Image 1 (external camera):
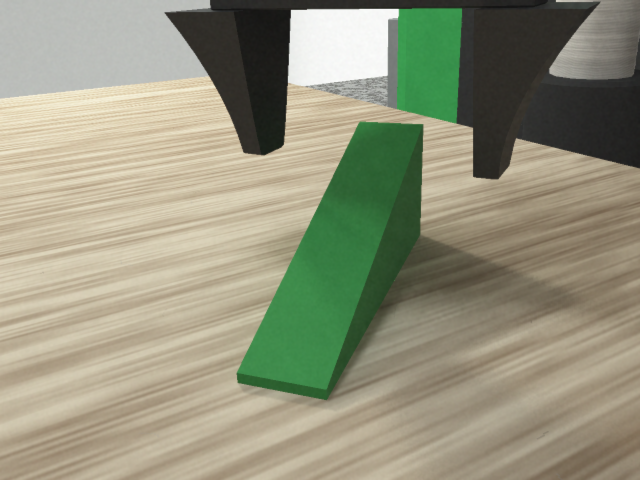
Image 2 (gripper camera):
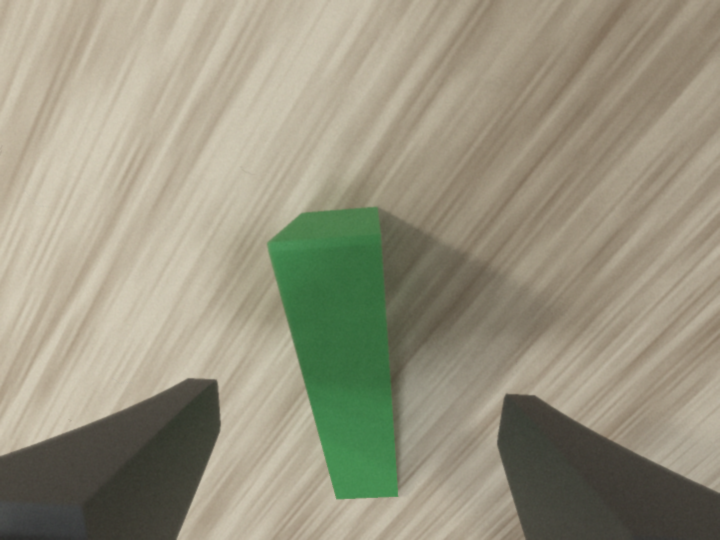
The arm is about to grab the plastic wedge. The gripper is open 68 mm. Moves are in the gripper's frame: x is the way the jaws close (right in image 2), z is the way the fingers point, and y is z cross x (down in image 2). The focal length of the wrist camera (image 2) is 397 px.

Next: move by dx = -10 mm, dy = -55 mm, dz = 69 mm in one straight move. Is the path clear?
No.

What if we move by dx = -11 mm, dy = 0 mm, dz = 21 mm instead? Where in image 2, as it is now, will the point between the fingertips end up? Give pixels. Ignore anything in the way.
(324, 364)

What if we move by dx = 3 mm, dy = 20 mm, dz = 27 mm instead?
(368, 411)

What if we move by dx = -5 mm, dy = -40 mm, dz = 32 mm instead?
(351, 225)
